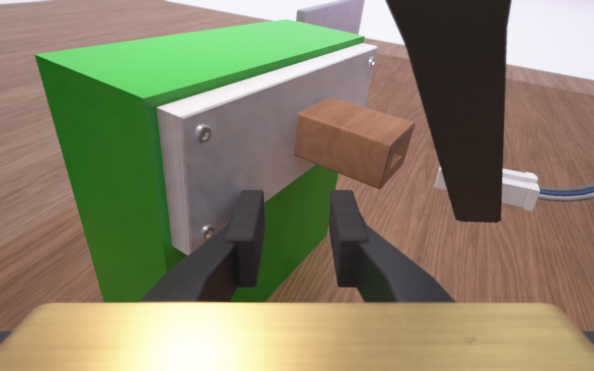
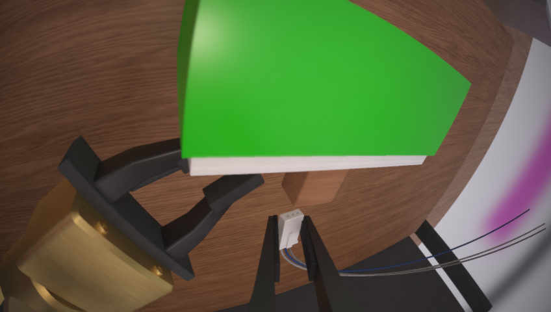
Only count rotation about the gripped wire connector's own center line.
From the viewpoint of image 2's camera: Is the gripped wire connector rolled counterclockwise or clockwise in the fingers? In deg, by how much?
28° counterclockwise

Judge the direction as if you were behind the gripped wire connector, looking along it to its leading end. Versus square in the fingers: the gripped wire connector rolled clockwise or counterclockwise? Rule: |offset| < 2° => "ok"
clockwise

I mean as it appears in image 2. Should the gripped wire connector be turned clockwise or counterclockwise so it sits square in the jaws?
clockwise

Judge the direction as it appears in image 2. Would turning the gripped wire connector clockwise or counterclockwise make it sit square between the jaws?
clockwise
